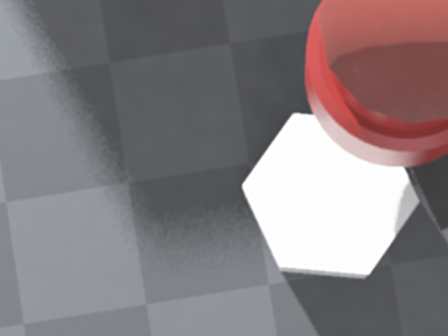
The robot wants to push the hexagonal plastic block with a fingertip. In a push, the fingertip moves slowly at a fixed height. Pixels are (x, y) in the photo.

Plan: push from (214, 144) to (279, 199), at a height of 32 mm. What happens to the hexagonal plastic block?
It slides, and turns counterclockwise by about 20° (seen from above).
